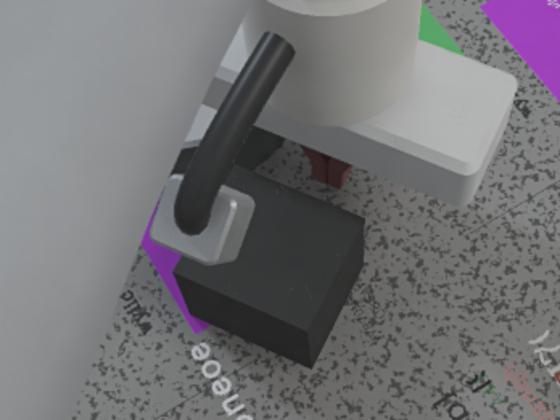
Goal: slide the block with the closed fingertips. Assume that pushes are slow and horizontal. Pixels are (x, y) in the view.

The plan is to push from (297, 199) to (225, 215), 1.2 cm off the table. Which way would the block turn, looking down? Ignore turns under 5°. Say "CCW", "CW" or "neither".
CCW
